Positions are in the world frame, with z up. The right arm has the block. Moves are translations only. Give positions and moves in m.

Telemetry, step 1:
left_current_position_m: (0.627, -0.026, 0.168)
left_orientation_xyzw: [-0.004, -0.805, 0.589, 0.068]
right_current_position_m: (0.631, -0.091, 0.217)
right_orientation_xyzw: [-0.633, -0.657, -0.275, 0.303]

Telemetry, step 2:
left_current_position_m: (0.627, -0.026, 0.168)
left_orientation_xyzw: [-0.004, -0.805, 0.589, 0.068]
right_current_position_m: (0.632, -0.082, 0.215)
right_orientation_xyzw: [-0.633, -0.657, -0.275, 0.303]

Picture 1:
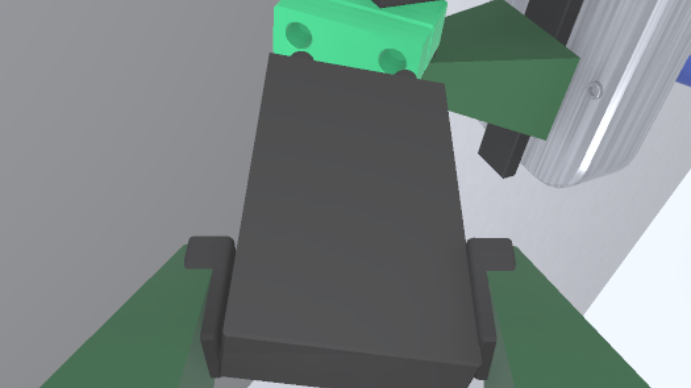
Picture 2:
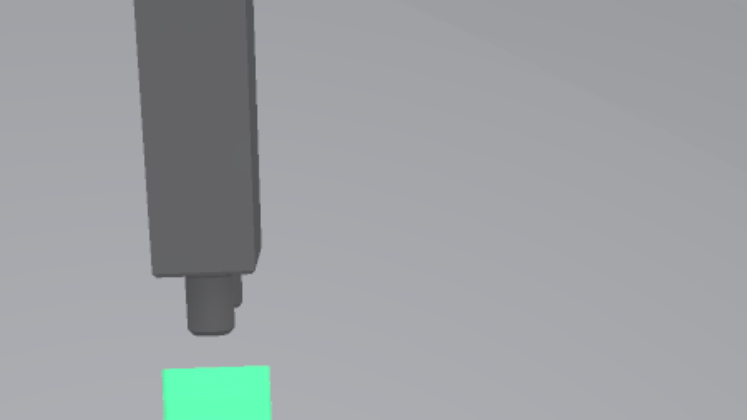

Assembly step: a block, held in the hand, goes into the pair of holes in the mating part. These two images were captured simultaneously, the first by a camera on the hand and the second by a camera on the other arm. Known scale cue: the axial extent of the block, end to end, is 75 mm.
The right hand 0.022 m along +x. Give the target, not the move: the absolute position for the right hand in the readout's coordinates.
(0.654, -0.082, 0.215)
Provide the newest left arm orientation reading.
[-0.004, -0.805, 0.589, 0.068]
